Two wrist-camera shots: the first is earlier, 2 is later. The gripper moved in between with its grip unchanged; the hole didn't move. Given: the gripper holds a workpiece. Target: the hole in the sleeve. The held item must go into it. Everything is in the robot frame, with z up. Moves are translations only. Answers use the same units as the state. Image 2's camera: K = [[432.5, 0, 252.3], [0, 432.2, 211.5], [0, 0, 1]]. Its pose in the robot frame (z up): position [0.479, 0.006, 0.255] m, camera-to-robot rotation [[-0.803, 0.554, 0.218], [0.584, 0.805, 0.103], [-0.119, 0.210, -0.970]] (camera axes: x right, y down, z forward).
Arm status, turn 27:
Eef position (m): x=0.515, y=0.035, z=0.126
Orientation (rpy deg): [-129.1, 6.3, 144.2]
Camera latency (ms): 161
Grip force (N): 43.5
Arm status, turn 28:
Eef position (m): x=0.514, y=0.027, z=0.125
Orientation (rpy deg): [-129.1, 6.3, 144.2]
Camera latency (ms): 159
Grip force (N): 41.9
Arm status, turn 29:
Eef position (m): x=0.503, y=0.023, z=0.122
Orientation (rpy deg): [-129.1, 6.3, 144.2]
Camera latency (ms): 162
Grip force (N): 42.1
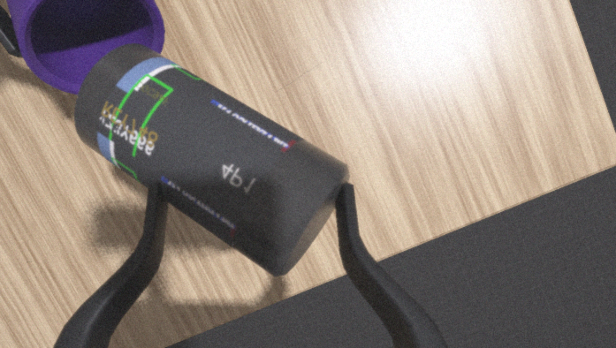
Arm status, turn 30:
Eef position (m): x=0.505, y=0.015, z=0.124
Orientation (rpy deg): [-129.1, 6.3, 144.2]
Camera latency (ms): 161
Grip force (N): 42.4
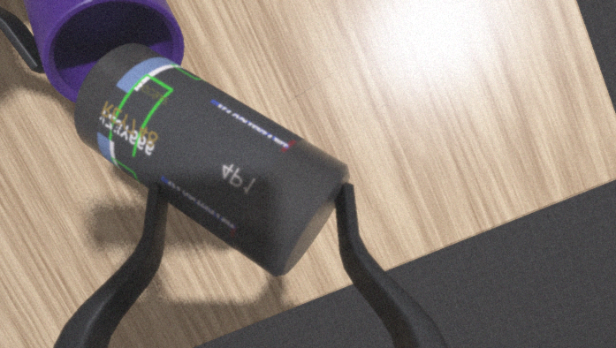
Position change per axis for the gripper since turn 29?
x=0.002, y=-0.008, z=0.002
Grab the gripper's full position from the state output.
x=0.505, y=0.015, z=0.124
